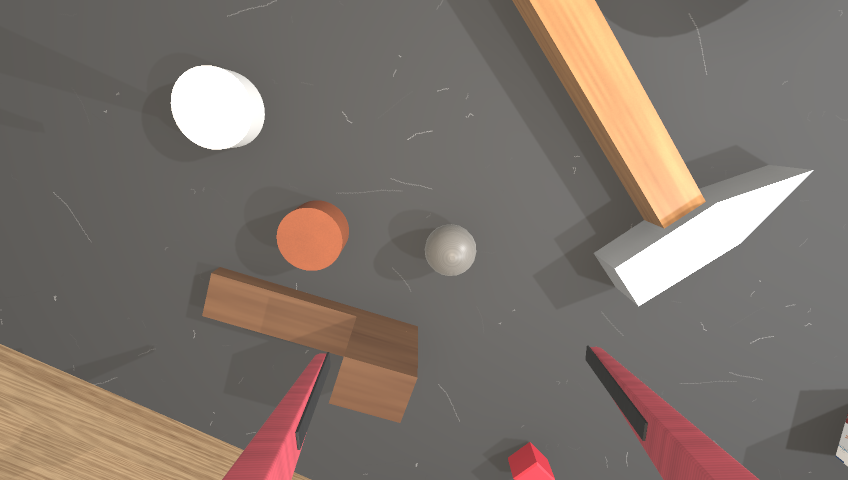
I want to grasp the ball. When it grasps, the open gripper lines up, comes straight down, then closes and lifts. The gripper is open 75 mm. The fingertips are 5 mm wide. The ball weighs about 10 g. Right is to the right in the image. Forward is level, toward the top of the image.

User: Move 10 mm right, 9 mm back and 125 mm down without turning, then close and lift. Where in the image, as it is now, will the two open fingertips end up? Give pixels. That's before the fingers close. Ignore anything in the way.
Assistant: (392, 255) and (519, 252)

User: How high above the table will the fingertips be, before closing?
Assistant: 28 mm

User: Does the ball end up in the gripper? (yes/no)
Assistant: no

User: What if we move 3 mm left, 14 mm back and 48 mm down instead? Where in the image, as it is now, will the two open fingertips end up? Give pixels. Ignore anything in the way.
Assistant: (348, 326) and (529, 321)

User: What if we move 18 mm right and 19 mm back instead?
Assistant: (393, 412) and (638, 406)
